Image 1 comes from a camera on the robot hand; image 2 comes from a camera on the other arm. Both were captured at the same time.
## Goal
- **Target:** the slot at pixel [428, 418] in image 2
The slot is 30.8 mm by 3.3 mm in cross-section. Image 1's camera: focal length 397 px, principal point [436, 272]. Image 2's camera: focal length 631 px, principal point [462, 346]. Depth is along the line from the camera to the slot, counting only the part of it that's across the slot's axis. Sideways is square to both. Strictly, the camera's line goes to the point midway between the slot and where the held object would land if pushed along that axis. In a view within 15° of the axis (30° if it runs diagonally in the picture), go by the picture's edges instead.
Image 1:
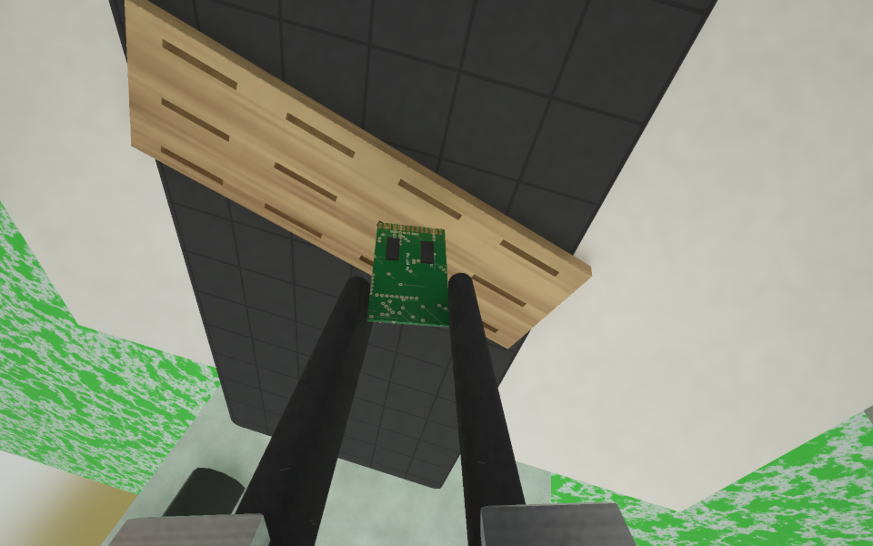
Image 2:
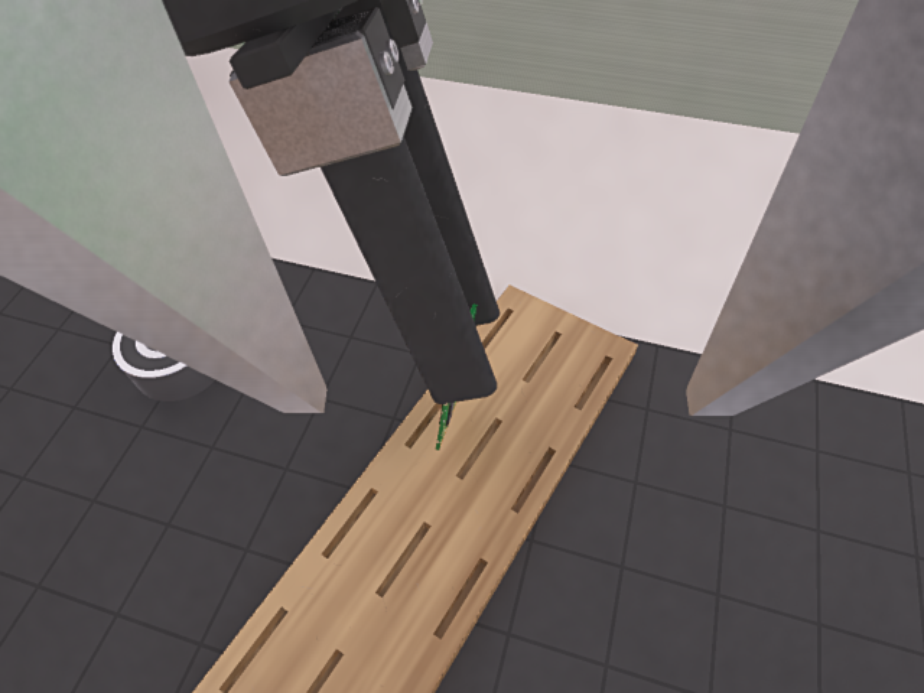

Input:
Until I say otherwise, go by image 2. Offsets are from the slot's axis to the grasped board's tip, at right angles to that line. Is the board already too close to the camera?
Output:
Yes

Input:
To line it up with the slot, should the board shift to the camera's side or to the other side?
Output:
the other side

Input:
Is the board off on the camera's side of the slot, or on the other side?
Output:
the camera's side

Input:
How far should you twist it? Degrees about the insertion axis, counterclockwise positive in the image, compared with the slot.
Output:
-17.6

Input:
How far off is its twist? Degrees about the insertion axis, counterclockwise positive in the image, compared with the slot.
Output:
+17.6

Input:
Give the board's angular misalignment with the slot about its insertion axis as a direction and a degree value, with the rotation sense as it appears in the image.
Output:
anticlockwise 17.6 deg

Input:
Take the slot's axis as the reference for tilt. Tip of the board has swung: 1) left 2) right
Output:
1

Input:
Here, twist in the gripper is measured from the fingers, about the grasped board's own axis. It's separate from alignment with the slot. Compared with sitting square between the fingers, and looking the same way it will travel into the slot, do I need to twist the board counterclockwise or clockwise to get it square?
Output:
counterclockwise

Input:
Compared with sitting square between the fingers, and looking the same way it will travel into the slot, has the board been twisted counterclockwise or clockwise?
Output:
clockwise

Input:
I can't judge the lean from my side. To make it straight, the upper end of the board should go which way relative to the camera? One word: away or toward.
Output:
toward

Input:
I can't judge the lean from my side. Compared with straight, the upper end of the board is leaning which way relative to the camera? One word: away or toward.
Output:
away

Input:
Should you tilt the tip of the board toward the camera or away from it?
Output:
away

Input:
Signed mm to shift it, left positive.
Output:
7.3 mm

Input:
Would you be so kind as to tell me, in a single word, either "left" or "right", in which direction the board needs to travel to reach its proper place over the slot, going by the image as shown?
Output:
left
